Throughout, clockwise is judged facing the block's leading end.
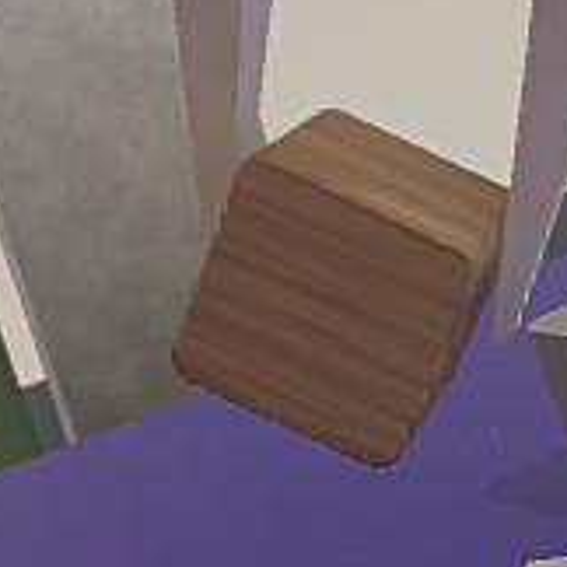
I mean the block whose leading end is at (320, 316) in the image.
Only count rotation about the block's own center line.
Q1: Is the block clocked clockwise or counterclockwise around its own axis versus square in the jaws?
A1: Clockwise
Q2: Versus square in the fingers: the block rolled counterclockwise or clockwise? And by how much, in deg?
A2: Clockwise, 15.2 degrees
